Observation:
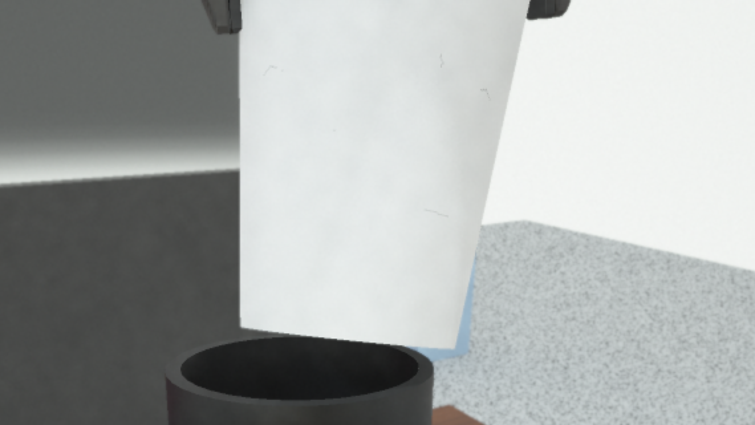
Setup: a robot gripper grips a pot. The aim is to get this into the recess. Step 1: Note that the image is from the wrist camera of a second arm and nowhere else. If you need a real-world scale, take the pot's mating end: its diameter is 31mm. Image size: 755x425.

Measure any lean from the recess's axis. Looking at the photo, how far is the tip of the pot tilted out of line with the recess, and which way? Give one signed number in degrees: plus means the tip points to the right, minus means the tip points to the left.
-6°

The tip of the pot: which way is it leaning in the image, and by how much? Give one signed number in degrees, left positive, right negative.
6°

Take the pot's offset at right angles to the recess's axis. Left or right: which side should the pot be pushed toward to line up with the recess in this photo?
left

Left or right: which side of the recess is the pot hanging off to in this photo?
right

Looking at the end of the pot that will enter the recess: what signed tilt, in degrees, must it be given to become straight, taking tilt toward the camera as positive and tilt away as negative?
-12°

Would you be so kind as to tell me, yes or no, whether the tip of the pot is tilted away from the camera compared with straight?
No
